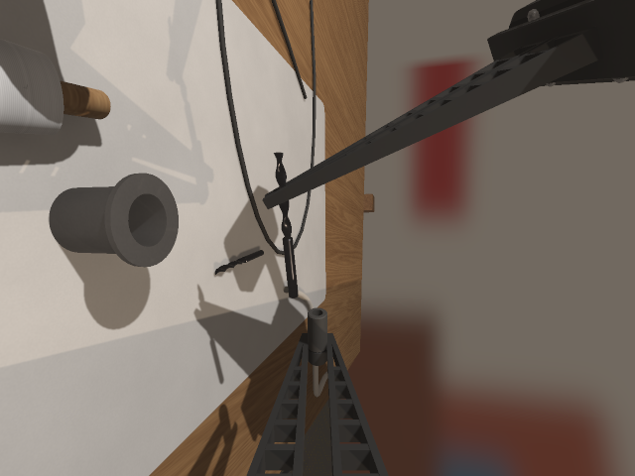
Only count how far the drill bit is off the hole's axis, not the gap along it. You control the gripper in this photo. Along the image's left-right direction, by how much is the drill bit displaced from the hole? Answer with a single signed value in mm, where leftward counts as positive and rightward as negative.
+9.8 mm
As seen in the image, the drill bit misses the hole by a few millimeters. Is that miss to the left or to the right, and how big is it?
To the left, 9.8 mm
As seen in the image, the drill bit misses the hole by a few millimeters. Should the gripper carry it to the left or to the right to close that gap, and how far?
To the right, 9.8 mm
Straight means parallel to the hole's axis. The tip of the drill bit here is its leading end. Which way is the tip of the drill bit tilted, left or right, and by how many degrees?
Right, 4 degrees
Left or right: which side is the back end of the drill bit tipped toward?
Left
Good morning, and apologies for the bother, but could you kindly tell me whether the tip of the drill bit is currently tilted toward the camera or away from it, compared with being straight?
Away
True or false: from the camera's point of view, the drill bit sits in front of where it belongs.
False
